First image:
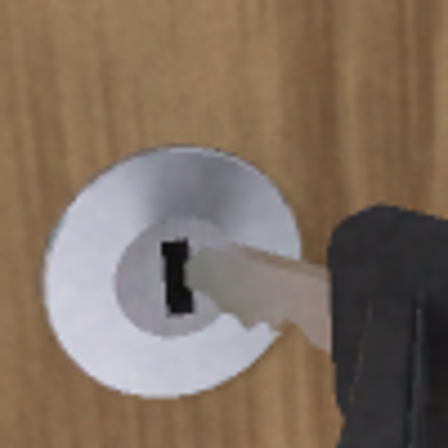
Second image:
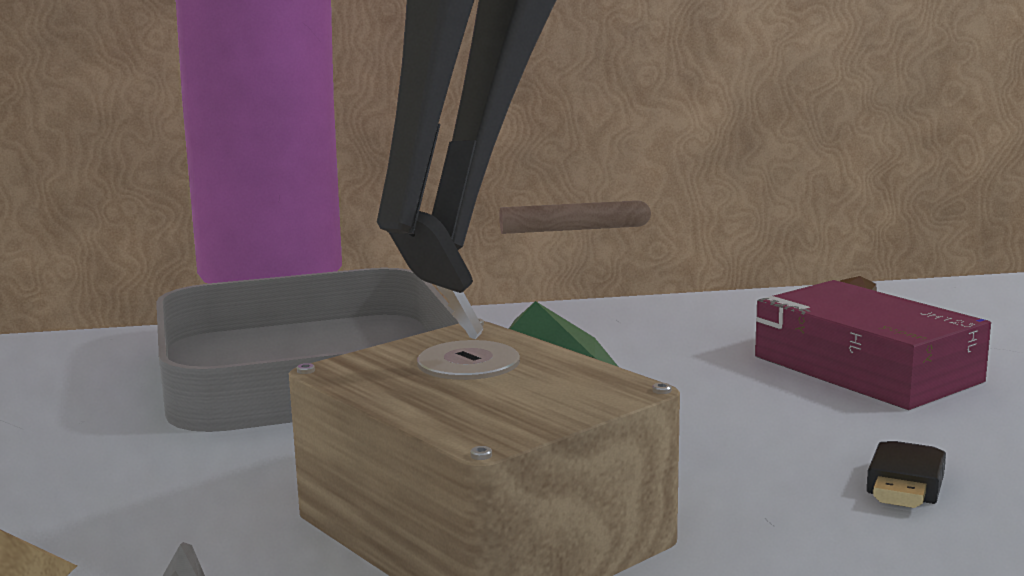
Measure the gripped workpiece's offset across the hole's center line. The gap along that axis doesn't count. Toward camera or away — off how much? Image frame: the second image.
3 mm toward the camera.

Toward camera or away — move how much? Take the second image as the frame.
3 mm away from the camera.

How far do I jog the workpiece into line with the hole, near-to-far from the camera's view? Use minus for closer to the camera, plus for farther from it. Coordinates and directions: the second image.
+3 mm

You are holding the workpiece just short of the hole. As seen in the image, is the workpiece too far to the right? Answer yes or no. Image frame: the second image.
Yes

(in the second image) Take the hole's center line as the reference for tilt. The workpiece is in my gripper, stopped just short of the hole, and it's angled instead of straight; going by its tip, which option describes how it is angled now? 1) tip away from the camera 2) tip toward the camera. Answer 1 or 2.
1

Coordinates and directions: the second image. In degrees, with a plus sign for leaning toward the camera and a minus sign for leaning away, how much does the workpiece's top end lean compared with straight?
+19°

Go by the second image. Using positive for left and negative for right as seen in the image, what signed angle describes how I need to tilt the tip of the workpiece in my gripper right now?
23°

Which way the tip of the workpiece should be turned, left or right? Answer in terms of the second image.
It should be turned to the left.
